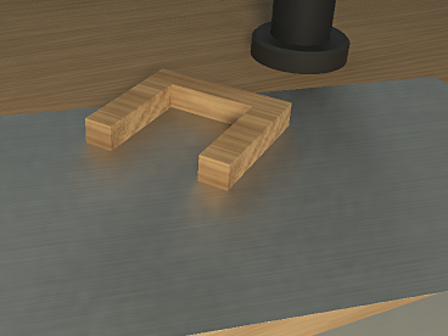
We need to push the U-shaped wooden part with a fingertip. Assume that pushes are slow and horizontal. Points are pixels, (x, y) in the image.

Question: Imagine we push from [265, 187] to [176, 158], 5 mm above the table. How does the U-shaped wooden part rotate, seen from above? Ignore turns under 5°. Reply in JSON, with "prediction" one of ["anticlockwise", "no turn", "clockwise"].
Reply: {"prediction": "clockwise"}
